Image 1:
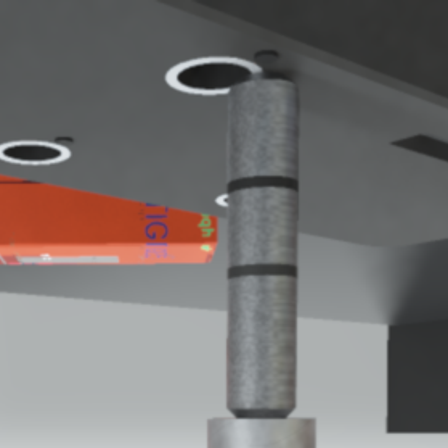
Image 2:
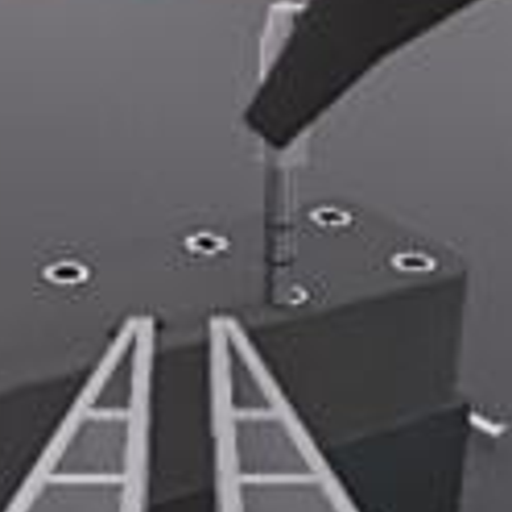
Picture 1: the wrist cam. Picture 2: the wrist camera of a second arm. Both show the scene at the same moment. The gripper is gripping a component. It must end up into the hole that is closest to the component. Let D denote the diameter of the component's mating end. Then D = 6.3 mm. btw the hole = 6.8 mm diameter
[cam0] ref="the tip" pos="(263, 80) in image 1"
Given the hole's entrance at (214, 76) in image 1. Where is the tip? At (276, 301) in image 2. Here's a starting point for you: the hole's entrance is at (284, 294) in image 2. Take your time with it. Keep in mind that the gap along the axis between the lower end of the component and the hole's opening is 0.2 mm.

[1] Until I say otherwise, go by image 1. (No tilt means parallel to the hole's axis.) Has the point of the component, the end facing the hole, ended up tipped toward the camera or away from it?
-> Toward the camera
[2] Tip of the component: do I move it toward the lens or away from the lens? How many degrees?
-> Away from the lens, 2°
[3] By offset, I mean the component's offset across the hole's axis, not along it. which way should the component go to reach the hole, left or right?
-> left
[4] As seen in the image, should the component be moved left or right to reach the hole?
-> Left
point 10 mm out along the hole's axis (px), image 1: (214, 191)
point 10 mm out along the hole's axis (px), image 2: (287, 248)
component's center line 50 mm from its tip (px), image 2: (285, 60)
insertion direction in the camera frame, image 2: [-0.04, 0.96, 0.28]
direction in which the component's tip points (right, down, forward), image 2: [-0.02, 0.96, 0.27]
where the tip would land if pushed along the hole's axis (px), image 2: (276, 302)
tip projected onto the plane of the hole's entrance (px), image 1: (263, 78)
